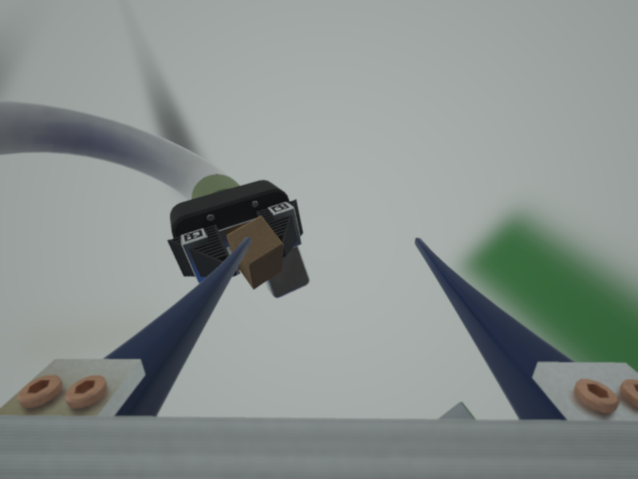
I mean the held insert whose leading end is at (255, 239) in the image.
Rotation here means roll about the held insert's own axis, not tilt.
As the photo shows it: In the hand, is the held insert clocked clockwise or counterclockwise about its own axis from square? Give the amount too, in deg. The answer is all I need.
Counterclockwise, 11.8°
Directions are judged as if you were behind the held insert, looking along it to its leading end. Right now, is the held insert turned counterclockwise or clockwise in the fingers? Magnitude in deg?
Clockwise, 11.8°
